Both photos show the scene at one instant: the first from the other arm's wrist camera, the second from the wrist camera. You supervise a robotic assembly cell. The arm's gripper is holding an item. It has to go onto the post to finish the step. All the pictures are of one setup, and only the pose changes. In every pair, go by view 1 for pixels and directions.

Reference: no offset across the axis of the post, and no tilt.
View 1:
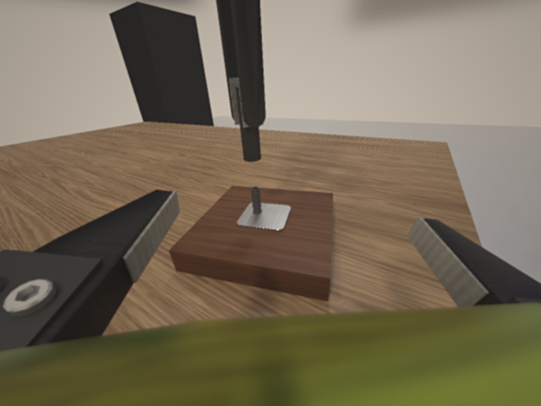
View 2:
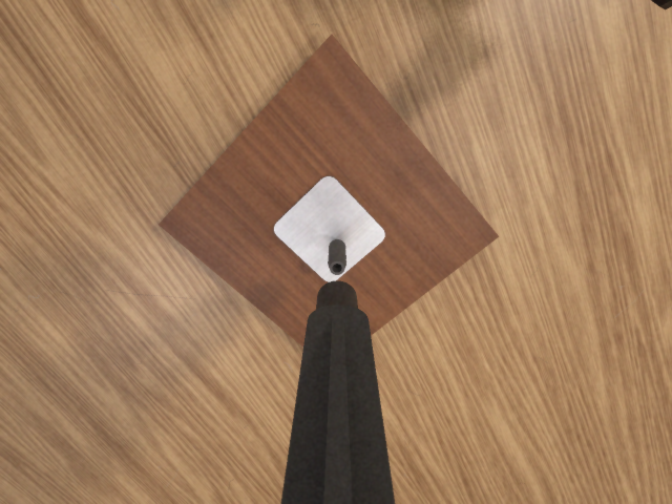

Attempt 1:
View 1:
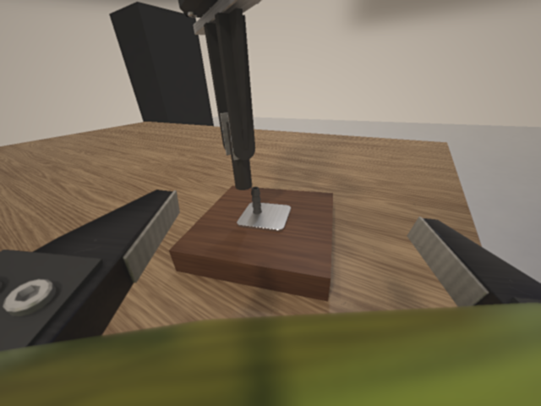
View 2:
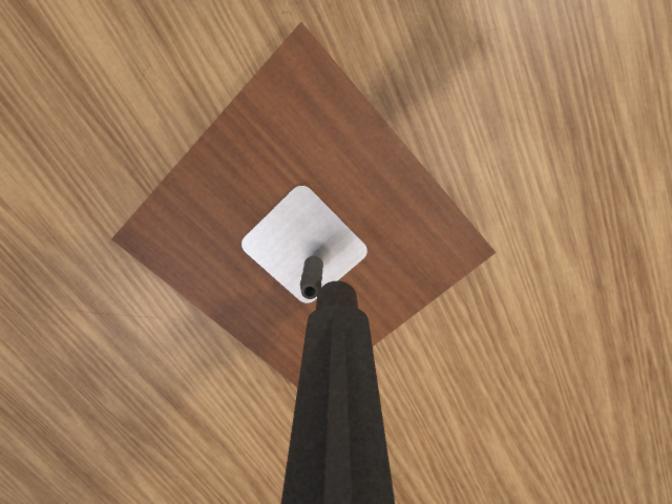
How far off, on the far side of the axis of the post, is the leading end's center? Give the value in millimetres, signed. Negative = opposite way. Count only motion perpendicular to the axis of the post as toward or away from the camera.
-4
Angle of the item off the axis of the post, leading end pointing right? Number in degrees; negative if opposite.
0
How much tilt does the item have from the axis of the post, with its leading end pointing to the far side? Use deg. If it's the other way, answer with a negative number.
0
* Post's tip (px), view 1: (255, 188)
